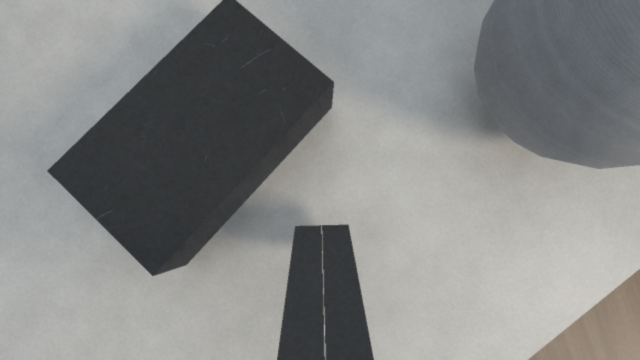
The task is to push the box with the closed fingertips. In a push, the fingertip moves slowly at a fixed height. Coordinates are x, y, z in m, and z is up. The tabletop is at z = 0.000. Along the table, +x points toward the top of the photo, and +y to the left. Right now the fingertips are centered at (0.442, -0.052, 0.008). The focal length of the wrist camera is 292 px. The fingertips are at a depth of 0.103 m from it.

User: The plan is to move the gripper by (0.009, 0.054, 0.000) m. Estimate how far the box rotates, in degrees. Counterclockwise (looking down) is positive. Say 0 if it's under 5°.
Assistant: -26

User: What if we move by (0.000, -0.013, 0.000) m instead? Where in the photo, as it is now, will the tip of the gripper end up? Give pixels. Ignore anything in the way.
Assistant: (358, 239)

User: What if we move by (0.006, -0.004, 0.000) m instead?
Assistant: (333, 222)

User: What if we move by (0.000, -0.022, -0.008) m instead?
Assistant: (379, 238)

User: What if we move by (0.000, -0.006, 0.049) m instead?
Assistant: (353, 256)

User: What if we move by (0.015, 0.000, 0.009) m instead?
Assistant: (322, 195)
